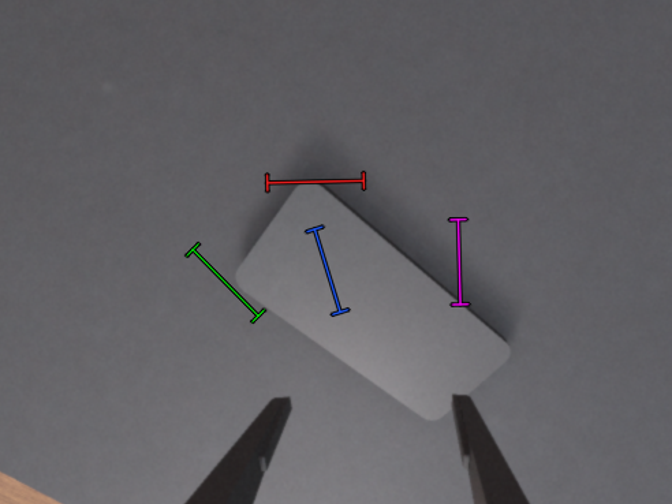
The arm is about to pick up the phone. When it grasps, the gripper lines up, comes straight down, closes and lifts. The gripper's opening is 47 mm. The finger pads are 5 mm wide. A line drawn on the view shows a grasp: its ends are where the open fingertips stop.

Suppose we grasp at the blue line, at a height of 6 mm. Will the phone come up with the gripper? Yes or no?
No
